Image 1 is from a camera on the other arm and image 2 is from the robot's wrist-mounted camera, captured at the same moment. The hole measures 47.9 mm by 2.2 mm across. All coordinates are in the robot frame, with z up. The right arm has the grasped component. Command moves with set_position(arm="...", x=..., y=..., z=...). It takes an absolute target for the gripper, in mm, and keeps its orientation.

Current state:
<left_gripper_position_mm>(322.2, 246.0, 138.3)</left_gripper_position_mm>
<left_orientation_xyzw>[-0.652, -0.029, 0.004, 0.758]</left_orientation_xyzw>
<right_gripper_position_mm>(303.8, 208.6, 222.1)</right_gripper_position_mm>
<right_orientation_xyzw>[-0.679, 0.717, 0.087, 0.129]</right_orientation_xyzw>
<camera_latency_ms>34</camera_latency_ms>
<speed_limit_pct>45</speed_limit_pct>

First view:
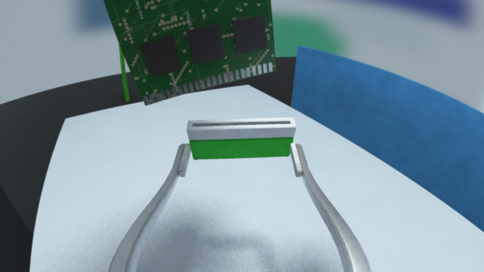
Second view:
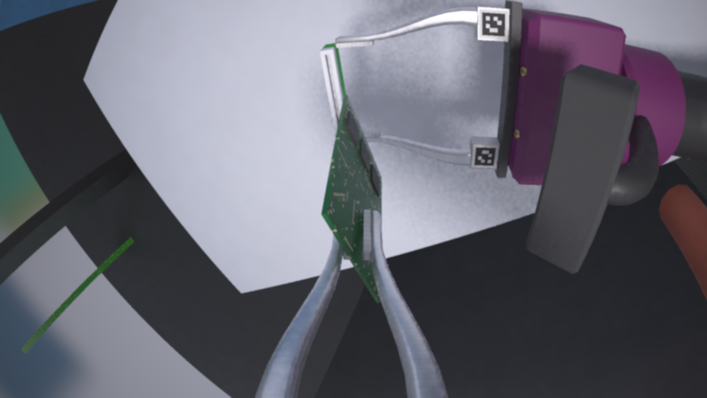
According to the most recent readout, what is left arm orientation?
[-0.652, -0.029, 0.004, 0.758]

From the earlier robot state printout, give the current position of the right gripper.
(303.8, 208.6, 222.1)
